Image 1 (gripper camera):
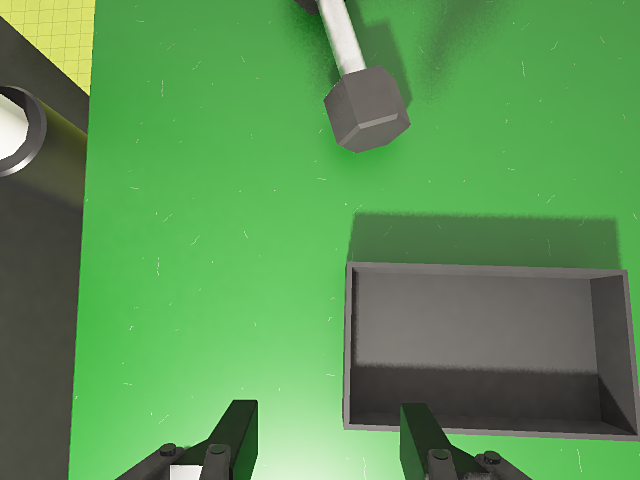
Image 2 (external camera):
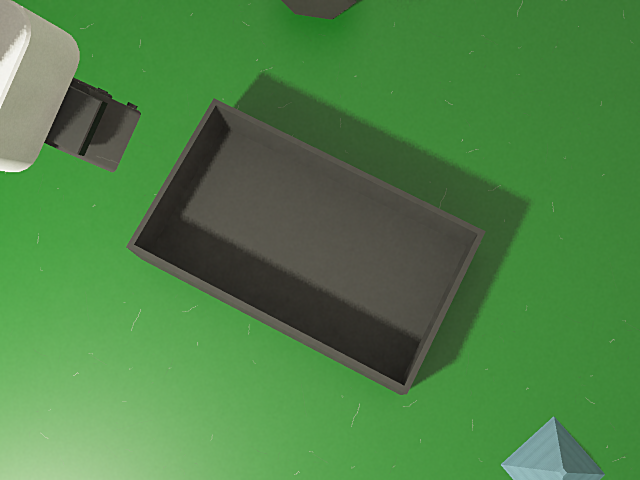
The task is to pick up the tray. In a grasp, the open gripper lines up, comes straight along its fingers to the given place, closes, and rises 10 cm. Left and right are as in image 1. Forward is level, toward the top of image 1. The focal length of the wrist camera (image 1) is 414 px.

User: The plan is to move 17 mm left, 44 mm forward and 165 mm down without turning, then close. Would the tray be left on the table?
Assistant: Yes.

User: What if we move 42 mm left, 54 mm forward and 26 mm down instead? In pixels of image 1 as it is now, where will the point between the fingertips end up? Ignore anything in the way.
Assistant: [239, 292]

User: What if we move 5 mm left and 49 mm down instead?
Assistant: [319, 402]

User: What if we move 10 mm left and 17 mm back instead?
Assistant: [302, 477]

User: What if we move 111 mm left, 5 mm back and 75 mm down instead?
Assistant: [133, 401]

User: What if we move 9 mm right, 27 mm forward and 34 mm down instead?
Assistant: [346, 350]

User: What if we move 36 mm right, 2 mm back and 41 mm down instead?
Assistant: [402, 410]
